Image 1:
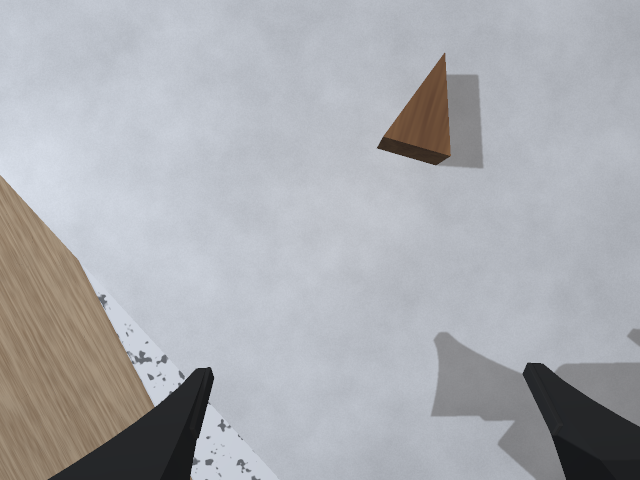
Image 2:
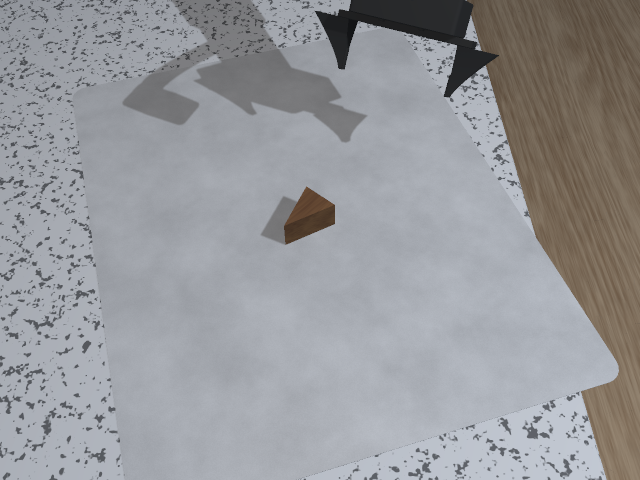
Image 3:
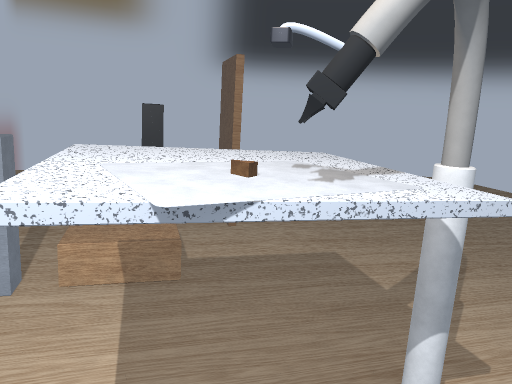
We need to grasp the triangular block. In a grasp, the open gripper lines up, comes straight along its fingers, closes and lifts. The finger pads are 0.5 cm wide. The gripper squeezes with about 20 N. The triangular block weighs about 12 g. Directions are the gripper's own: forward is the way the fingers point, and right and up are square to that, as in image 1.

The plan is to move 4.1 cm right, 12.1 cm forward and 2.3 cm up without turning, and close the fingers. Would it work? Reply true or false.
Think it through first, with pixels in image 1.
Open fingertips: (337, 138) and (517, 133)
Their height above the table: 1.5 cm
Way in: clear.
The fingers overlap it by 1.6 cm from their tips.
Width at the pads: 3.2 cm
Once gripped, the pads press on it head-on.
Weight: about 12 g
Center of mass: (419, 122)
The pads can hold that.
Answer: true

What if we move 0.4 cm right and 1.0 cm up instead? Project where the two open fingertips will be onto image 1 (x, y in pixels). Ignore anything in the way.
(220, 350) and (548, 345)

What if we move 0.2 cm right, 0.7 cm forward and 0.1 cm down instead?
(226, 355) and (522, 350)
